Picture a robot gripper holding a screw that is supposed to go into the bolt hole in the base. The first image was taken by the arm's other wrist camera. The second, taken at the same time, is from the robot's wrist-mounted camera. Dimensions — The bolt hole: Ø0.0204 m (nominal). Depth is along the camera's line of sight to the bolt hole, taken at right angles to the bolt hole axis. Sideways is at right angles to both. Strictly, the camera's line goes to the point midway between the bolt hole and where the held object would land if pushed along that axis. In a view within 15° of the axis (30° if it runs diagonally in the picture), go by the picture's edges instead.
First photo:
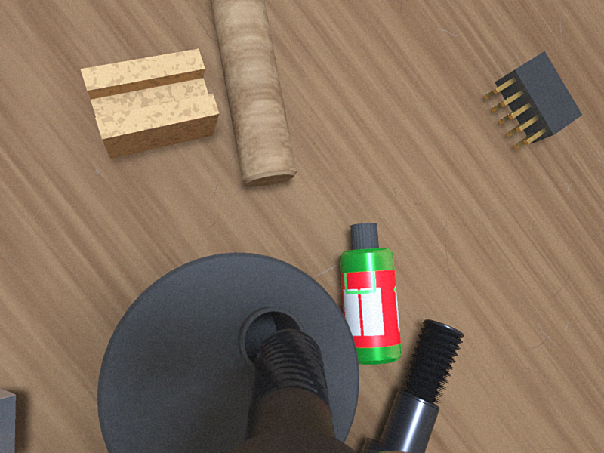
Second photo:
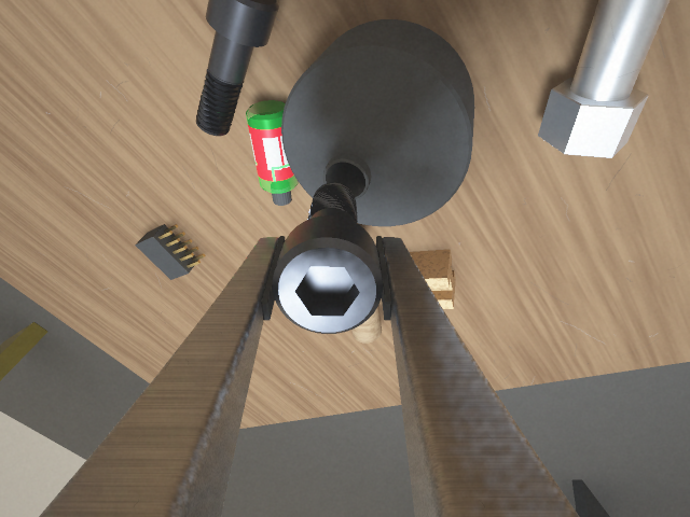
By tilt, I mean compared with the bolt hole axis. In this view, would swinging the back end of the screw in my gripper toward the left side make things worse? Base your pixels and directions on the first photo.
Yes
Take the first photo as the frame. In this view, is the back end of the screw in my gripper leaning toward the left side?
Yes
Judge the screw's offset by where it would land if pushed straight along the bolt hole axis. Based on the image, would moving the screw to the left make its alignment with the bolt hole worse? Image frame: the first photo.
Yes
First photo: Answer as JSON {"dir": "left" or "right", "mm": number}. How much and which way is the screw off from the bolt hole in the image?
{"dir": "left", "mm": 0.7}
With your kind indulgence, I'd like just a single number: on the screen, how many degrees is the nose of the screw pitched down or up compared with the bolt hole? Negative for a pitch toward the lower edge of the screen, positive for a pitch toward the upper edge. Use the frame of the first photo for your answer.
+17°
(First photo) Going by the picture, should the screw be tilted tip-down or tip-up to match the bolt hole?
tip-down
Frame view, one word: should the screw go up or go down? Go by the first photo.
up
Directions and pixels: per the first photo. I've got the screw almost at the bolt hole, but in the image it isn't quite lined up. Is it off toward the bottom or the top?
bottom
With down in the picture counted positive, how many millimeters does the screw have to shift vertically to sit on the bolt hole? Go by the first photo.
-2.8 mm
